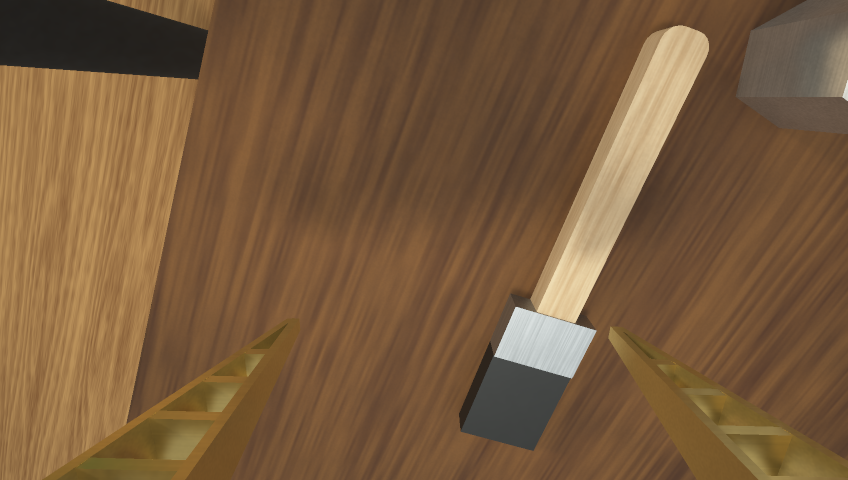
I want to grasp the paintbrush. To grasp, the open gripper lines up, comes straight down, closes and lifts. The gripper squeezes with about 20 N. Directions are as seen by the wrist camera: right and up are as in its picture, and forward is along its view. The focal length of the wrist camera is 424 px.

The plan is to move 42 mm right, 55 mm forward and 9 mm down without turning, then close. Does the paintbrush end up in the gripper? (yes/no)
yes
